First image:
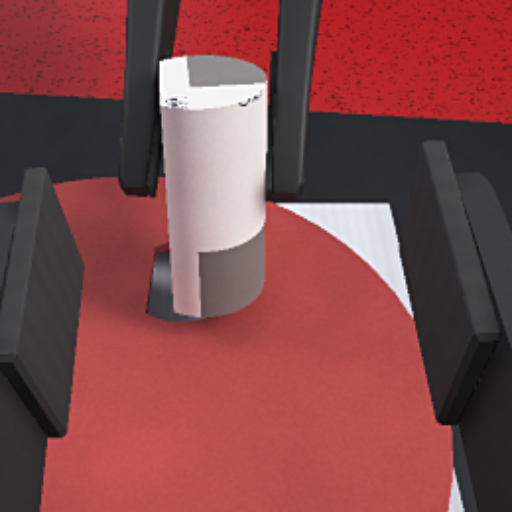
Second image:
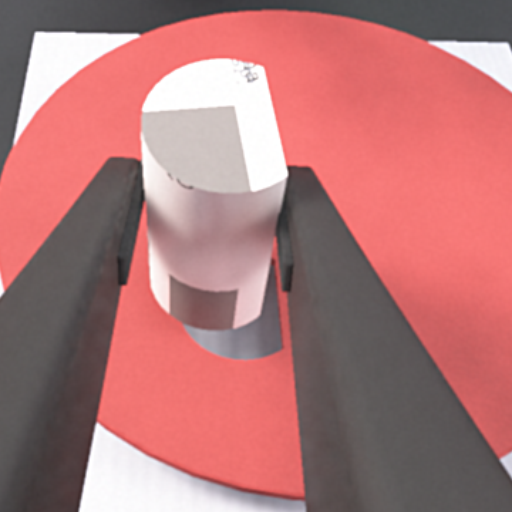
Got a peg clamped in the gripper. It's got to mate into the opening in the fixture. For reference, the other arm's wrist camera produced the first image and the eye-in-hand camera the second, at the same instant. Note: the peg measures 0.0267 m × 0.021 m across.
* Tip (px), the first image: (205, 278)
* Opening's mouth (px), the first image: (182, 278)
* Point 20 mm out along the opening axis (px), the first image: (178, 214)
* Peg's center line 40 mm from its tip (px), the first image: (200, 120)
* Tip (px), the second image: (214, 271)
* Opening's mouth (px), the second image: (242, 302)
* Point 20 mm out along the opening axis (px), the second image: (249, 244)
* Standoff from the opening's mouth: 4.9 mm
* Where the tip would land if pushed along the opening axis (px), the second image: (213, 284)
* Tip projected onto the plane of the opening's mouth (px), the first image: (206, 293)

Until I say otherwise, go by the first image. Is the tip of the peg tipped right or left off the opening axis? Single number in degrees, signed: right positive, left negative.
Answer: -1

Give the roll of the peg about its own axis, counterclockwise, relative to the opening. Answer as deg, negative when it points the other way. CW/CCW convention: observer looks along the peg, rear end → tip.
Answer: +7

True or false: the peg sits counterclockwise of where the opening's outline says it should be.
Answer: True.

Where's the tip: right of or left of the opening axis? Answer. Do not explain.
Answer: Right

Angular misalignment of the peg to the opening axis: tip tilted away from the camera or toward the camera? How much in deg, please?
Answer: Toward, 7 degrees

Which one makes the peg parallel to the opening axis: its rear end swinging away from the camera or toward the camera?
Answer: Toward

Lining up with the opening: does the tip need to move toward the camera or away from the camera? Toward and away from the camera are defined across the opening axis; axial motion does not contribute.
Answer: Away

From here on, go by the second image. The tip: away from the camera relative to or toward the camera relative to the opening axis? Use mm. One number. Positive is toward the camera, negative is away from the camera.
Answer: -3.9

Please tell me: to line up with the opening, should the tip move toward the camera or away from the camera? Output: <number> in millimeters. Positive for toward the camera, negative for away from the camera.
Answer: +3.9
